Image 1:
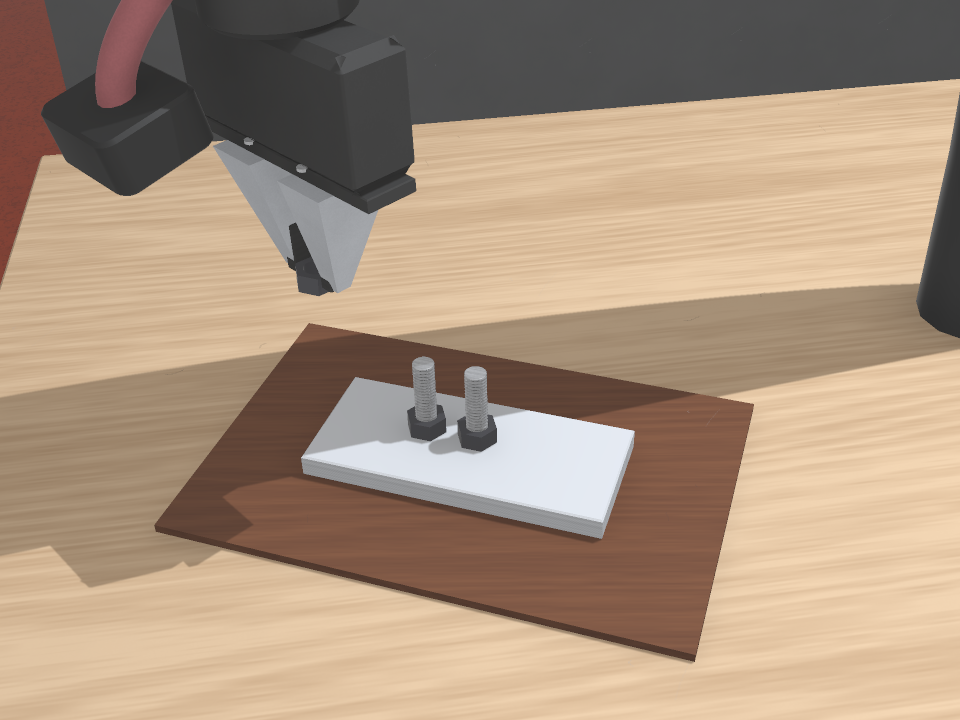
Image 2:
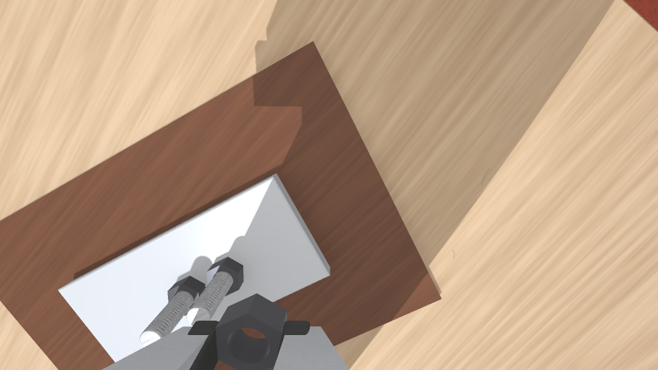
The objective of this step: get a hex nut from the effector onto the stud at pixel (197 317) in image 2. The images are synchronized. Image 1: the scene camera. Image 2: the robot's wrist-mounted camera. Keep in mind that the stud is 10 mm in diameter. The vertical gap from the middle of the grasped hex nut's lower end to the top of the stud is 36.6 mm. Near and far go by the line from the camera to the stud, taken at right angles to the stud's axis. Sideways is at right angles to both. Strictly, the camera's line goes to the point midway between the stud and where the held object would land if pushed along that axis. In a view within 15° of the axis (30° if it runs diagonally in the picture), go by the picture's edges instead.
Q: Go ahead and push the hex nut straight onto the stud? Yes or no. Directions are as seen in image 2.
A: No. Tilt the hex nut's tail end 2.0° toward the camera, pivoting on its leading end. Shift the hex nut 17.9 mm left and 39.8 mm away from the camera. Then slide it straight on.

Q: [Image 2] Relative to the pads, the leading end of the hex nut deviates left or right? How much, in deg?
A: right, 2.6°
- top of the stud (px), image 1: (423, 362)
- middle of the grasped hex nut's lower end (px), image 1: (316, 284)
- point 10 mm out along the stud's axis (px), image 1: (421, 344)
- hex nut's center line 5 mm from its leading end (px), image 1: (316, 274)
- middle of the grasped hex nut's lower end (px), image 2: (257, 322)
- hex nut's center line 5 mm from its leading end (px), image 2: (252, 335)
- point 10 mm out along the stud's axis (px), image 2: (186, 334)
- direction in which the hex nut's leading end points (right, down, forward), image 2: [0.05, -0.24, 0.97]
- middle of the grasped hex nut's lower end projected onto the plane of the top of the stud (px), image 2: (280, 260)
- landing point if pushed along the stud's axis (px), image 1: (325, 354)

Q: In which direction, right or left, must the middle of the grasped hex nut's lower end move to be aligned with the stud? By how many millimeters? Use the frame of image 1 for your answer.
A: right, 41.8 mm

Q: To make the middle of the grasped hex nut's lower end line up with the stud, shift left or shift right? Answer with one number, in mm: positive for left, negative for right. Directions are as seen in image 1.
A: -41.8
